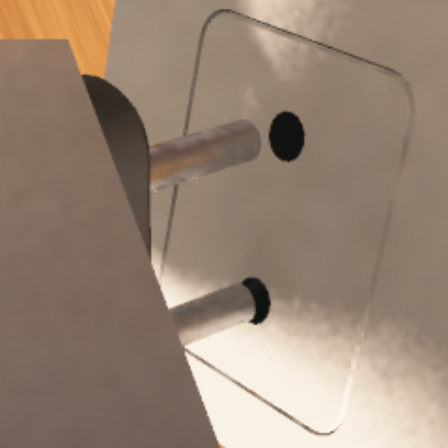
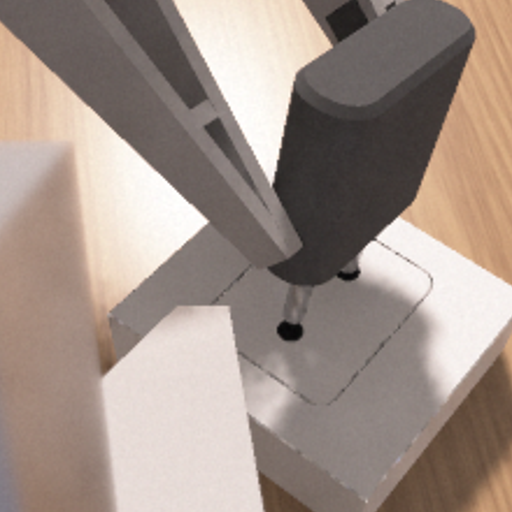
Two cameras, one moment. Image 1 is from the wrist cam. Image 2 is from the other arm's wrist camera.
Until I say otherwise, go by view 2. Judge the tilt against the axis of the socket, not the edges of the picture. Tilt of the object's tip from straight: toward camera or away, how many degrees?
Toward, 9°
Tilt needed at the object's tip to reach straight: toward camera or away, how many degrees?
Away, 9°
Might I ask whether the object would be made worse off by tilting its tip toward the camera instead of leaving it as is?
Yes
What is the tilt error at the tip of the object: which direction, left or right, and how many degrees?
Left, 6°
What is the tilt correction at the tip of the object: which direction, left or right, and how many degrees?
Right, 6°
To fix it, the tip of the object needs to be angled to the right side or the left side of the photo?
It needs to be angled to the right side.
